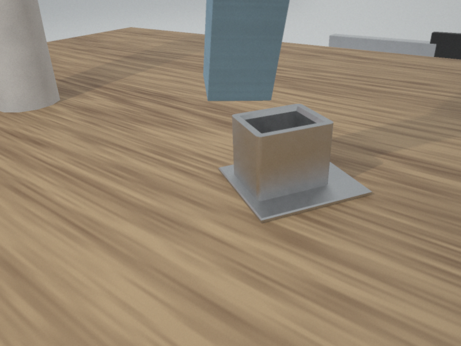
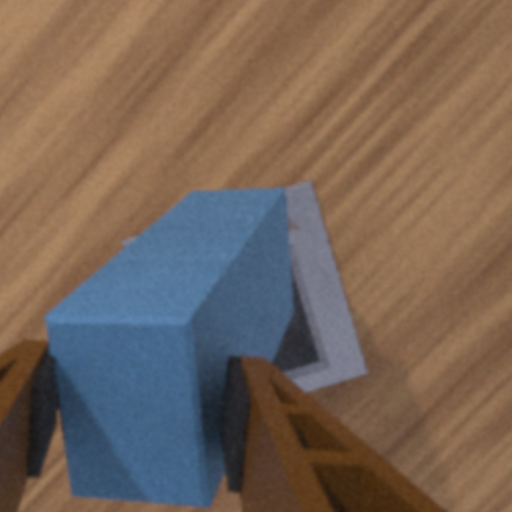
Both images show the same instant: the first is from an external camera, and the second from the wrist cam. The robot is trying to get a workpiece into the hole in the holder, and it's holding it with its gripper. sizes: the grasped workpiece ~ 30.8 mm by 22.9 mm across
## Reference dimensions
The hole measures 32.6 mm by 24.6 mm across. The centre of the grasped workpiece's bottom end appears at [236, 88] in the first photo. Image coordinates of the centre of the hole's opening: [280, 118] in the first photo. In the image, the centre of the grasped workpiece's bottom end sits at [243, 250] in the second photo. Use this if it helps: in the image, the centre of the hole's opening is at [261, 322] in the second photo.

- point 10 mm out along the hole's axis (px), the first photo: [281, 100]
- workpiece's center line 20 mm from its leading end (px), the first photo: [240, 51]
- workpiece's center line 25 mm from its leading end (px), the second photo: [220, 283]
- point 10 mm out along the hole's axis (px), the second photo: [266, 333]
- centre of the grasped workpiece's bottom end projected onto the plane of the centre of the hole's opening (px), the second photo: [236, 235]
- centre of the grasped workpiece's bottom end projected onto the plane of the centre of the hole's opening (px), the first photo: [237, 125]

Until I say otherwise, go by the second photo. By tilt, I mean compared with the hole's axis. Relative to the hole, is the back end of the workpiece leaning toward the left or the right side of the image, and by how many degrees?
Toward the left side, 17 degrees

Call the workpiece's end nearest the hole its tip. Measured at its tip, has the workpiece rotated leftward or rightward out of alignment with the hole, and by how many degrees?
Rightward, 17°

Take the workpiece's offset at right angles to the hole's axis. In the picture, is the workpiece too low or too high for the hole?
It's too high in the picture.

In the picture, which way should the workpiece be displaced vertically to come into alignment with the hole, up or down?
Down

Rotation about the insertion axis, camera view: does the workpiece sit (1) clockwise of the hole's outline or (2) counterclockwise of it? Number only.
1

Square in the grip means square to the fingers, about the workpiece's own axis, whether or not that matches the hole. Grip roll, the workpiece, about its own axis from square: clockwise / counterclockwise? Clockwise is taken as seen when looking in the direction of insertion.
counterclockwise

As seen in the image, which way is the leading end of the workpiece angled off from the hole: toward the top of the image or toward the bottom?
top

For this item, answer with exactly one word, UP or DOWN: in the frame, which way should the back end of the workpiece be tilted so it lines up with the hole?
UP

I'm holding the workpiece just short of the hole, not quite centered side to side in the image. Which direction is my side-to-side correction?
Rightward.

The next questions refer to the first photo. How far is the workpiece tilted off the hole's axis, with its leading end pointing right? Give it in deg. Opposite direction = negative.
-8

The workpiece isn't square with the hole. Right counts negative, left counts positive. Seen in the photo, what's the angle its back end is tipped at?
-8°

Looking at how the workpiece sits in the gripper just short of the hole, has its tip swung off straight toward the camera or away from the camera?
Its tip has swung 16° away from the camera.

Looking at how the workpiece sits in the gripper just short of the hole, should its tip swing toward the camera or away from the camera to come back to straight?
Its tip should swing 16° toward the camera.
